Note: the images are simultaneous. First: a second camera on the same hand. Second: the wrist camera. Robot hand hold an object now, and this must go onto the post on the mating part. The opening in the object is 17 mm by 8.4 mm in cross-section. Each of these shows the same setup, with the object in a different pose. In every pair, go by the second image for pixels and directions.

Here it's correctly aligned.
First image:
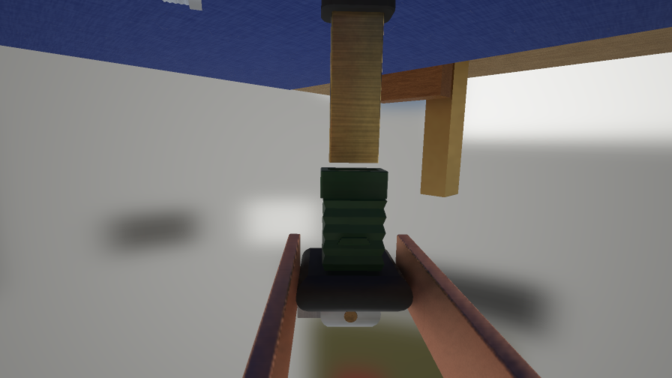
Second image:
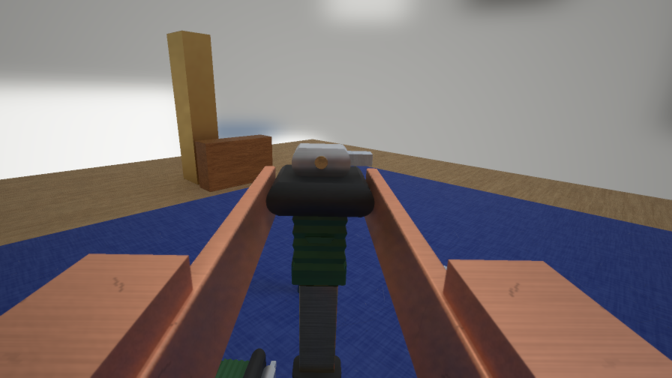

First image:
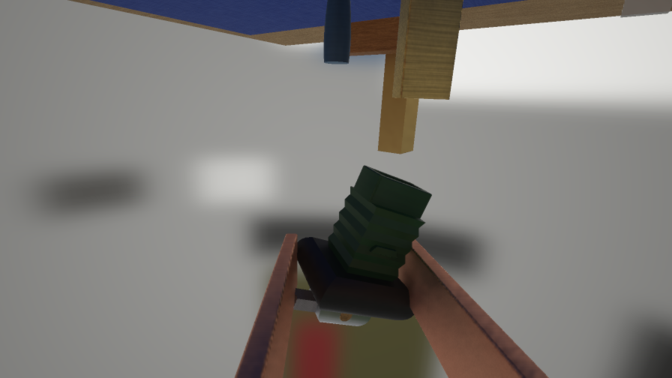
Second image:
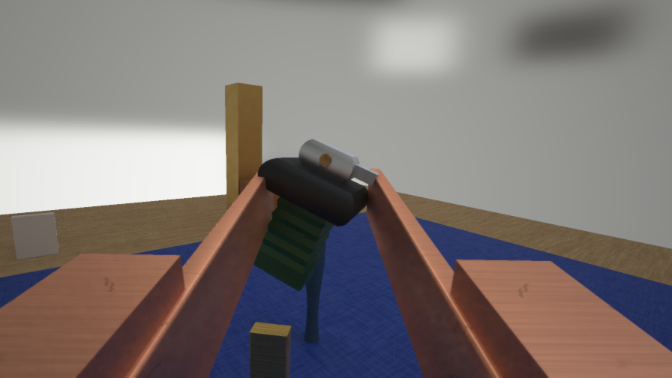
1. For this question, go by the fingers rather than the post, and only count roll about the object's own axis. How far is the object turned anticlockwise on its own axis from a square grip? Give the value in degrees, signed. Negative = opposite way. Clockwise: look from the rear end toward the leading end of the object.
-19
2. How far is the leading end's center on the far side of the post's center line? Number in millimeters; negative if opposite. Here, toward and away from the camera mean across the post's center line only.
-0.9

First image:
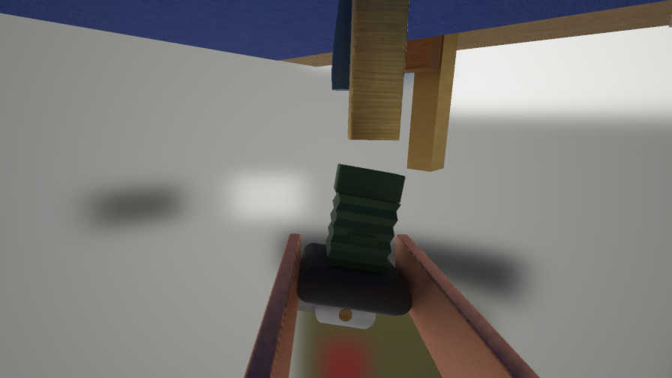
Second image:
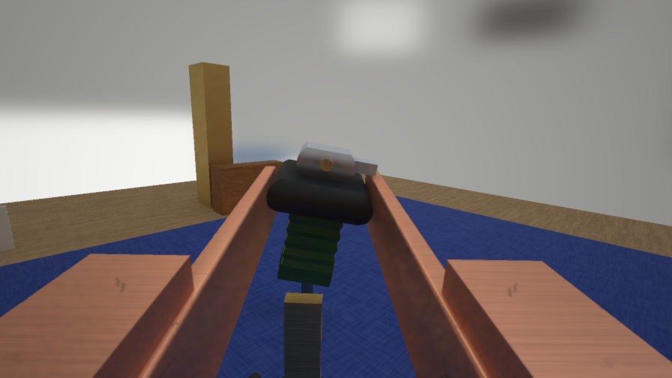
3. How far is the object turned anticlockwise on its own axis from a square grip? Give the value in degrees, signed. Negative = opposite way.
-1
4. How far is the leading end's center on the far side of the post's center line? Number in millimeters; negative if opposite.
1.6

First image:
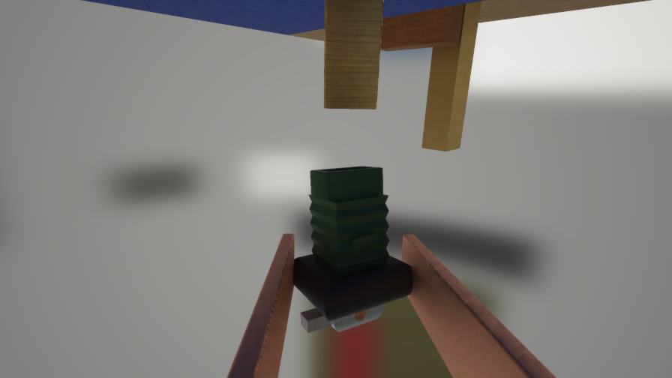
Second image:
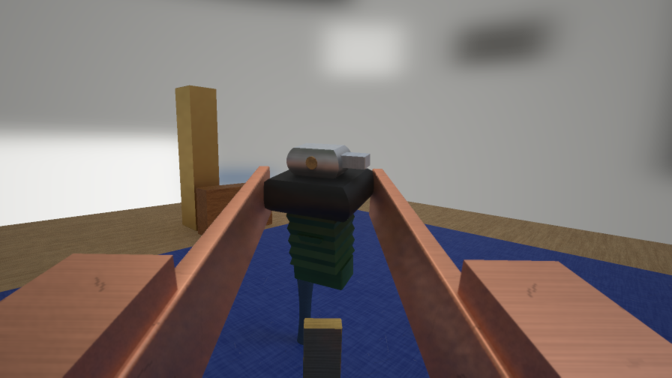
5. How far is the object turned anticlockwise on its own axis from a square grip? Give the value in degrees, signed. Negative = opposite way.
-26
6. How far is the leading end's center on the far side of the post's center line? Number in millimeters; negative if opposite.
2.7

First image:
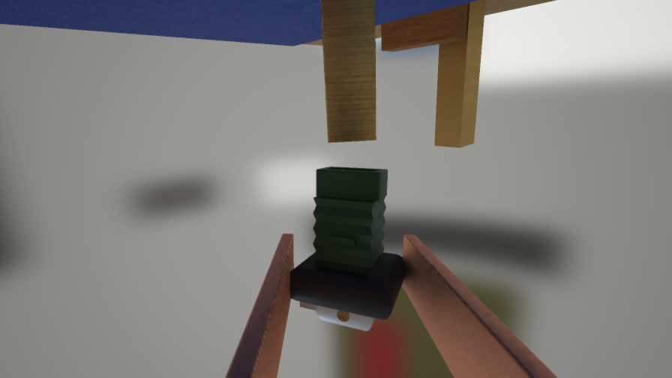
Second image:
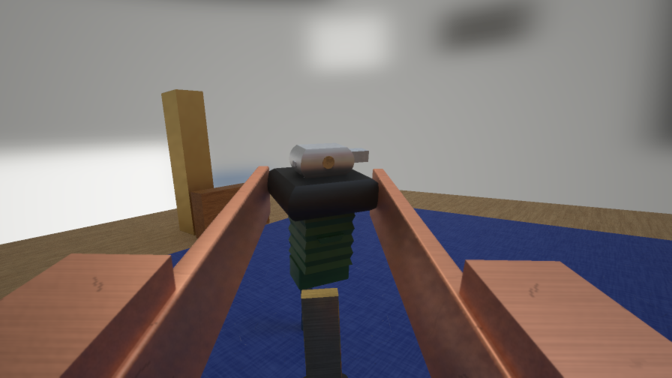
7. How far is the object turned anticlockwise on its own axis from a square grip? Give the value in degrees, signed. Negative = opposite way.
23
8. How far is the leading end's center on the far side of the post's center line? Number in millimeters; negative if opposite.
-3.4

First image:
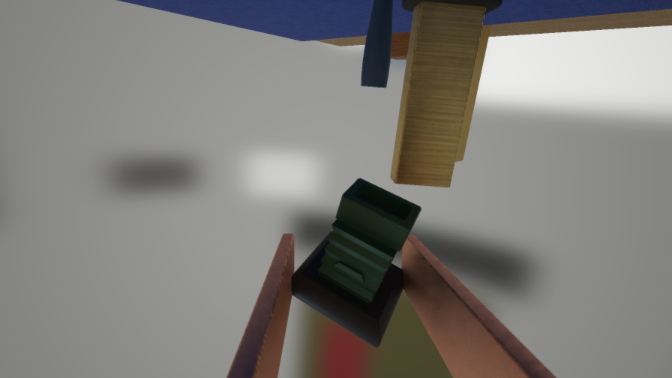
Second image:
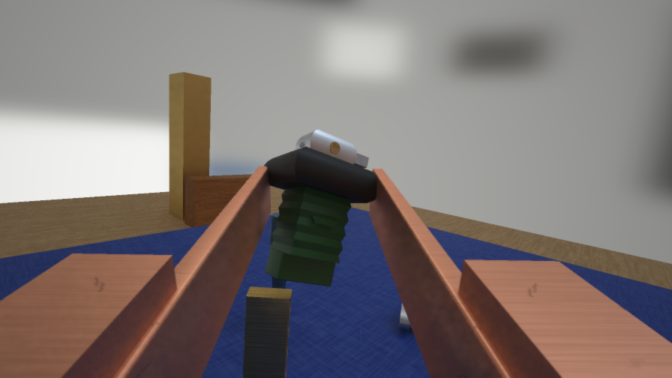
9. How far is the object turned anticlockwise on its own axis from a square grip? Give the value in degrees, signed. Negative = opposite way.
29
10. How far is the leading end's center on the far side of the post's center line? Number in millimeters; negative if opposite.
-1.8
